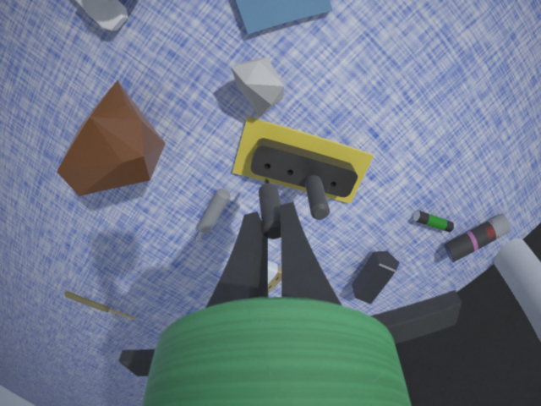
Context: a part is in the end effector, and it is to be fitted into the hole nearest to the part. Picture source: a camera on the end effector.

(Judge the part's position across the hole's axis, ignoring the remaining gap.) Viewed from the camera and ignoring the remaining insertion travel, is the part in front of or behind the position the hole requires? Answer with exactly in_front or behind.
in_front
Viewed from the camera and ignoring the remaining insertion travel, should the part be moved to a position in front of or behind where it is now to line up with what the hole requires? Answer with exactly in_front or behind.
behind
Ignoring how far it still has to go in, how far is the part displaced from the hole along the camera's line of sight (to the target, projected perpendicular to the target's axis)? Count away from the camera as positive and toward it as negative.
-2 mm
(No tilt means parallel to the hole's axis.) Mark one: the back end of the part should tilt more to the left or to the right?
left
